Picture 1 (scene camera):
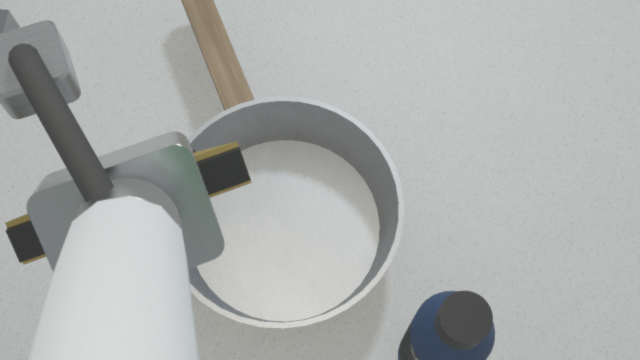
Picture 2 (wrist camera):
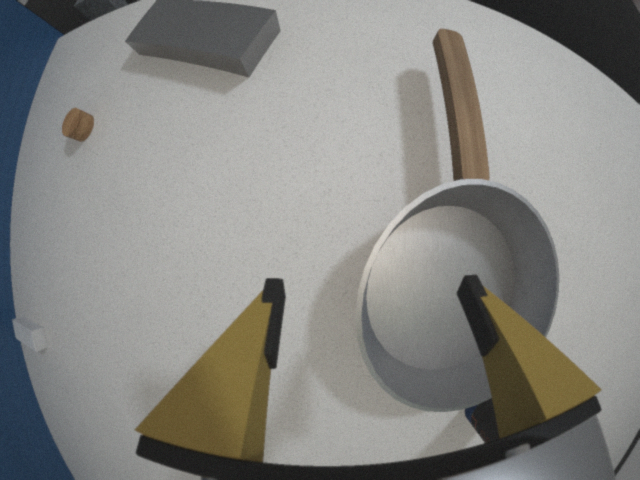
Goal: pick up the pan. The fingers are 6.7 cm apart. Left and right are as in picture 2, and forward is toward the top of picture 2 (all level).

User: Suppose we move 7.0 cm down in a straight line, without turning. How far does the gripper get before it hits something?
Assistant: All the way
